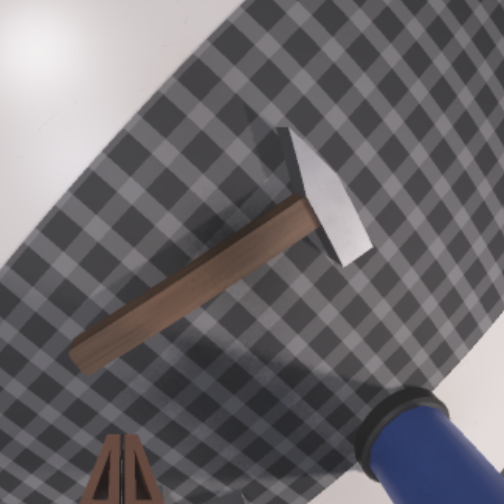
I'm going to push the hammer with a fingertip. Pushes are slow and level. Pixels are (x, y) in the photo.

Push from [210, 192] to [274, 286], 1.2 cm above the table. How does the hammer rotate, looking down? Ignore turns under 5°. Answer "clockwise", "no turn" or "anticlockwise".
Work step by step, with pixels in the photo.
In the photo, it goes mostly down.
The center of mass is at [311, 213].
The push's line passes left of the center of mass.
Pushing down, left of the center of mass, turns it counterclockwise.
Answer: anticlockwise
